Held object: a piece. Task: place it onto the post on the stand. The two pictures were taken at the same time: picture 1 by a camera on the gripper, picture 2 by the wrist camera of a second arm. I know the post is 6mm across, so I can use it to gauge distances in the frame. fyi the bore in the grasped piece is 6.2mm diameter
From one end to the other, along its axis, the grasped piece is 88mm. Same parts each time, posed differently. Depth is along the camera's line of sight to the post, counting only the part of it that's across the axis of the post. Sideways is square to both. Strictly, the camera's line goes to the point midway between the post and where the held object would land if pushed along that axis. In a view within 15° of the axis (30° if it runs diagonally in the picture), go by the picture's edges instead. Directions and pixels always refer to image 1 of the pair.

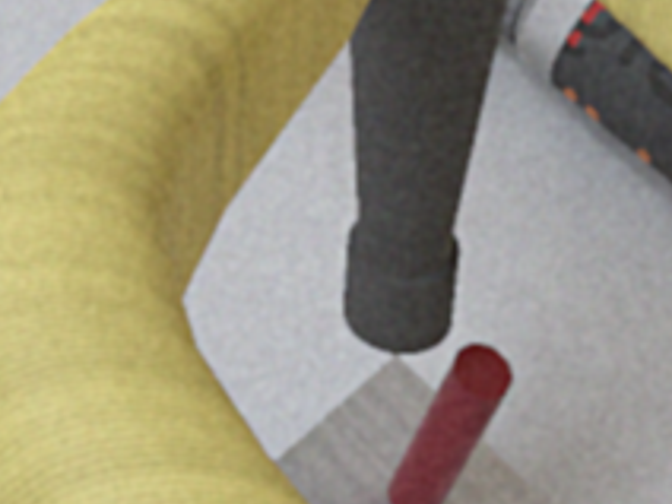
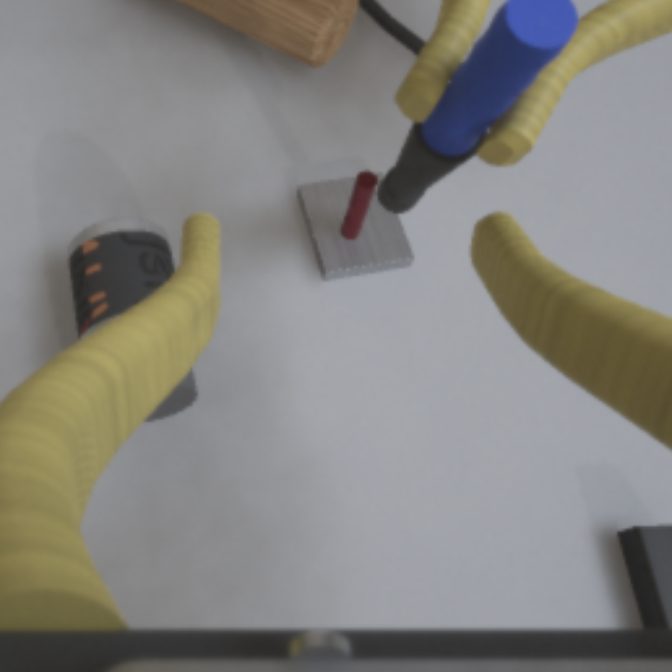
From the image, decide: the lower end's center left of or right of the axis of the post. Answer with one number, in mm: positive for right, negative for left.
-9.4
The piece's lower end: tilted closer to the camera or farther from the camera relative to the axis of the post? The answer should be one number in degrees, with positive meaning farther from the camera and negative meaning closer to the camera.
-8.3
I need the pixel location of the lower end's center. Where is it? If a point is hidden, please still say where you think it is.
[397, 315]

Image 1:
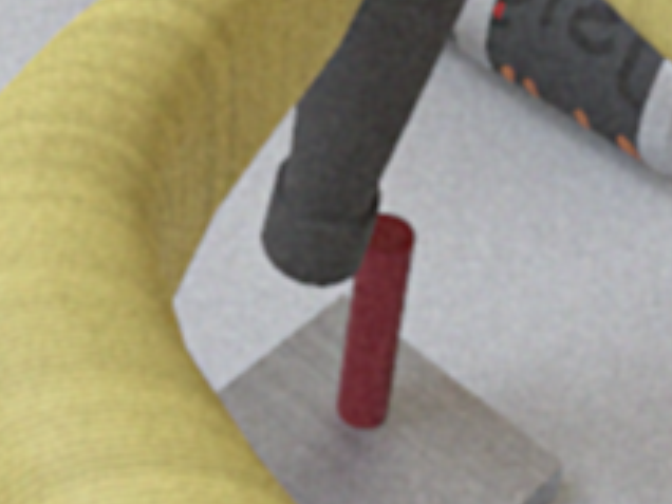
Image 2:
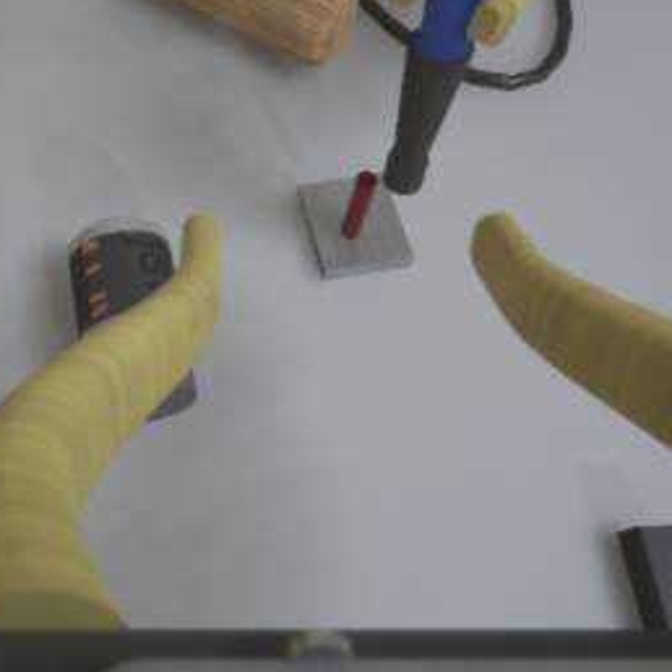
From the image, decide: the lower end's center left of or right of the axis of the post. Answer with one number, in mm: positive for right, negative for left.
-7.5
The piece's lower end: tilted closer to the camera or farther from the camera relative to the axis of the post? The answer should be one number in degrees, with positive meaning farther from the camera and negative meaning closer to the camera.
+5.3
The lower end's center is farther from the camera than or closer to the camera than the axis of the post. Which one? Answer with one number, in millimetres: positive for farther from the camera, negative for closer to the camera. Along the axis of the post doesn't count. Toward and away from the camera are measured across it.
-4.9
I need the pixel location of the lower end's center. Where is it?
[311, 245]
